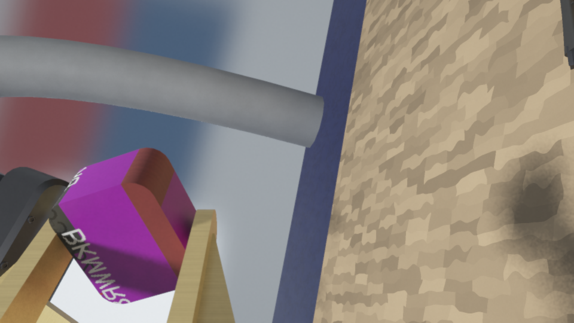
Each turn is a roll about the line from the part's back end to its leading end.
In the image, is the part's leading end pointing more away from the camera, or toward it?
Away

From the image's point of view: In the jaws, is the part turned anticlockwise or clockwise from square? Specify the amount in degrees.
20° anticlockwise
